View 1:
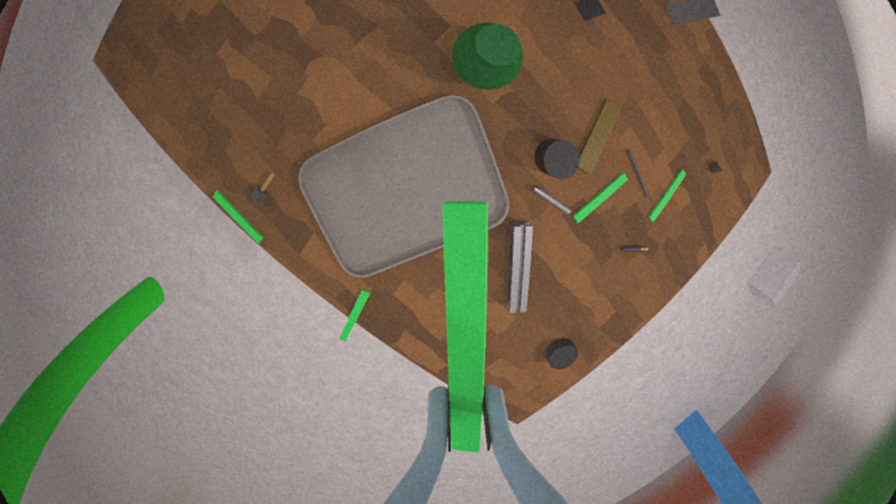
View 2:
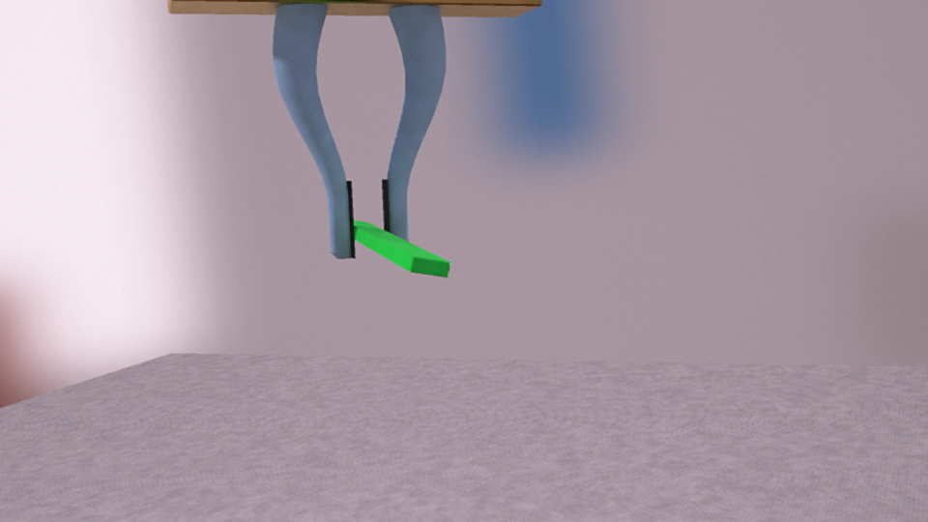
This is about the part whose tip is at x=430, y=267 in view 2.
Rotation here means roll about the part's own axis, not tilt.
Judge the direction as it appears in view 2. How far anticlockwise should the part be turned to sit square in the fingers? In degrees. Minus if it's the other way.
13
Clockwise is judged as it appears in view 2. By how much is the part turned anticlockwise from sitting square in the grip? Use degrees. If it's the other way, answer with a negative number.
-13
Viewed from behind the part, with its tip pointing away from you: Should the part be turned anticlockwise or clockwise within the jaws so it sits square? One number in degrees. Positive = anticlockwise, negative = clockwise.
-13
